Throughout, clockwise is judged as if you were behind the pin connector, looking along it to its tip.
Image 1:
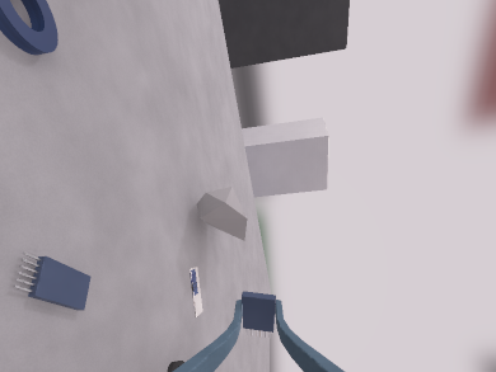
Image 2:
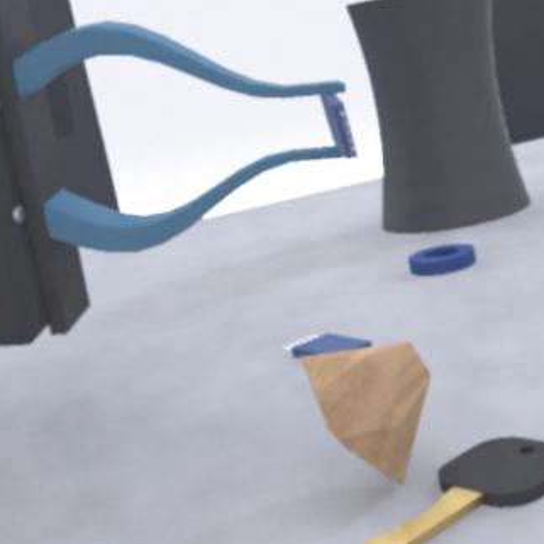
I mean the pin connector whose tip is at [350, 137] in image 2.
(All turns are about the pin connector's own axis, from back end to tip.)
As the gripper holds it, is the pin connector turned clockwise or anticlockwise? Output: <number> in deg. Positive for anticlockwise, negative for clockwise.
-10
